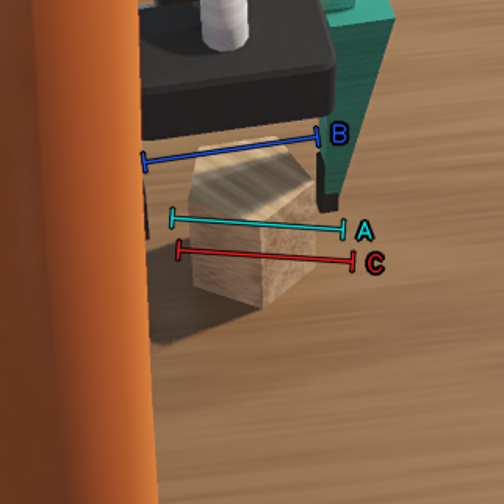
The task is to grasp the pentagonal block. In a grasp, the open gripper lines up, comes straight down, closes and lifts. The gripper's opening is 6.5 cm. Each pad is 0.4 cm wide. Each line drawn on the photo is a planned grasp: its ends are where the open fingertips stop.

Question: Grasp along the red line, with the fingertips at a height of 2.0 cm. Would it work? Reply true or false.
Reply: true
